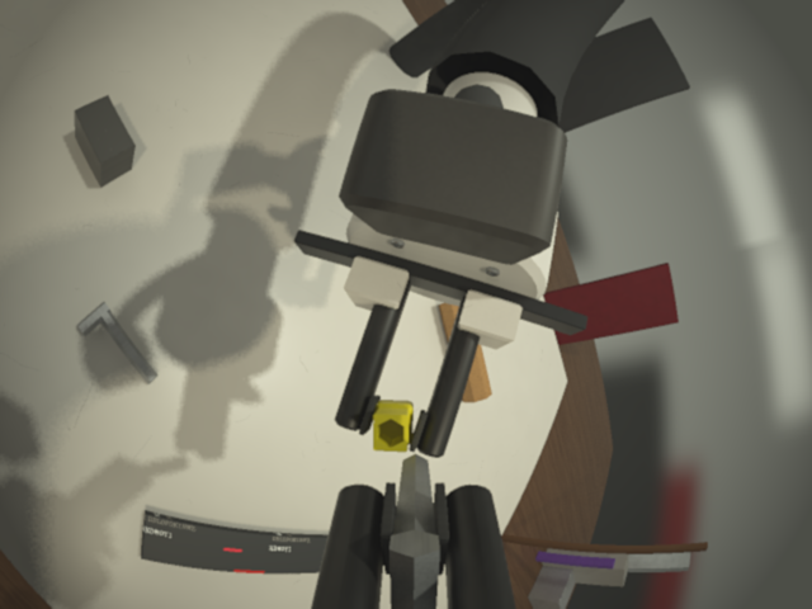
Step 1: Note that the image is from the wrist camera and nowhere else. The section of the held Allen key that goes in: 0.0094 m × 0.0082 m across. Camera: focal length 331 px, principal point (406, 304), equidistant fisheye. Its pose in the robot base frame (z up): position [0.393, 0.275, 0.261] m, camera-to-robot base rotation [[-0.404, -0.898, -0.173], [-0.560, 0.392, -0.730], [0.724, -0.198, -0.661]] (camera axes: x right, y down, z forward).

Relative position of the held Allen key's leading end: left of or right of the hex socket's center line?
Right
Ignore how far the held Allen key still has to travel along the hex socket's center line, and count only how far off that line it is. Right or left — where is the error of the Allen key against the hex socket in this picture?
Right
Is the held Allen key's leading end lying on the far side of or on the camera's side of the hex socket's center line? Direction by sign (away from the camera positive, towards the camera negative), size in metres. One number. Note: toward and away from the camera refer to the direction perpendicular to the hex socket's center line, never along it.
0.0101
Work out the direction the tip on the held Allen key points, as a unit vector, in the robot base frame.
[-0.31, -0.68, -0.66]
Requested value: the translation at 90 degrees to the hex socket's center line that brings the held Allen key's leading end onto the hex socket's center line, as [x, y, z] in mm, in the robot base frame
[12.8, -1.2, -4.9]
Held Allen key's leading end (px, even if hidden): (415, 466)
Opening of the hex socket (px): (390, 433)
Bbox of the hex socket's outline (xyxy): [377, 419, 404, 447]
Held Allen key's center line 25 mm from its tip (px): (415, 497)
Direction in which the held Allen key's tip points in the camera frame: [0.03, 0.14, 0.99]
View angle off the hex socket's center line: 14.7 degrees
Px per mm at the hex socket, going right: 3.1
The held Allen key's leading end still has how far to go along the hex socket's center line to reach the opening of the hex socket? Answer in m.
Hard to tell when looking along the axis: about 0.0000 to 0.0040 m. A look from the side would settle it.
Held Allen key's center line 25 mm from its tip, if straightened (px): (415, 497)
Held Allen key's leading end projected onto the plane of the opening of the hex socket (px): (415, 465)
